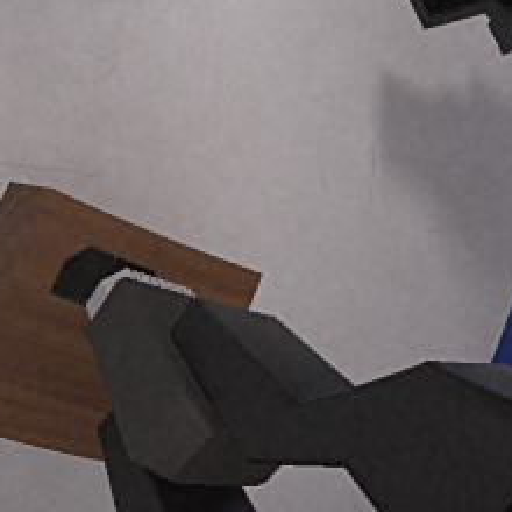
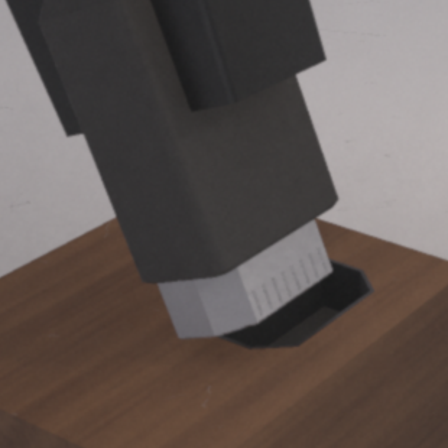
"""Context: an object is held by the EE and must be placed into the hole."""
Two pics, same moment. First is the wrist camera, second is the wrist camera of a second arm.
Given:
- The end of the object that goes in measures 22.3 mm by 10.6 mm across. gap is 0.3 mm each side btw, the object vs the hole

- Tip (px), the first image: (145, 298)
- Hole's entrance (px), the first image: (111, 284)
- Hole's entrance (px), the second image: (301, 304)
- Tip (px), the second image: (266, 299)
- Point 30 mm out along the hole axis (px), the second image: (286, 98)
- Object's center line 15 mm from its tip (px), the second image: (226, 192)
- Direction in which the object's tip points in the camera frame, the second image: [0.28, 0.92, 0.28]
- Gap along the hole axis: 4 mm
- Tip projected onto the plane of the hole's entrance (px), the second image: (268, 325)
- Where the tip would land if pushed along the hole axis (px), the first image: (136, 294)
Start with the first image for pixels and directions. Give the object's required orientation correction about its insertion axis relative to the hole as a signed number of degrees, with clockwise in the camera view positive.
3°
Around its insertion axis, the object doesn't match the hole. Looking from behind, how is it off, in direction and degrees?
Counter-clockwise by 3°
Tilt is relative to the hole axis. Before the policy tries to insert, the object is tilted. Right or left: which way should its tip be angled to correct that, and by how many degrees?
Left, 10 degrees
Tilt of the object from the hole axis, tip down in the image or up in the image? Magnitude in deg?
18° up
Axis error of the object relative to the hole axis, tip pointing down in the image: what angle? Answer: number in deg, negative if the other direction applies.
-18
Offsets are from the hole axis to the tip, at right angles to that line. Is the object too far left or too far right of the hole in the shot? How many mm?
Right, 6 mm
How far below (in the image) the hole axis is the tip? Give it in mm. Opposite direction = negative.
3
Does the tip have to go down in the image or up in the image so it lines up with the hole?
Up
